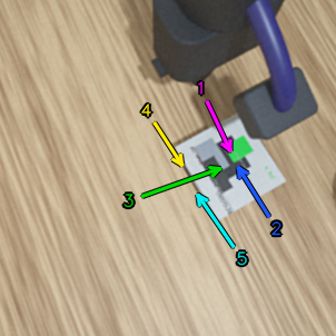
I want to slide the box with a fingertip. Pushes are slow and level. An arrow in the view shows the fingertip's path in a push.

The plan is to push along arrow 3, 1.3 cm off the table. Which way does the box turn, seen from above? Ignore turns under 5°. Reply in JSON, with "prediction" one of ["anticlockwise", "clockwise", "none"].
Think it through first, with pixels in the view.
The push goes from (142, 196) to (219, 168).
In the view, it goes mostly right.
The center of mass is at (227, 166).
The push's line passes through the center of mass.
Pushing right, through the center of mass, slides it with almost no turn.
Answer: {"prediction": "none"}
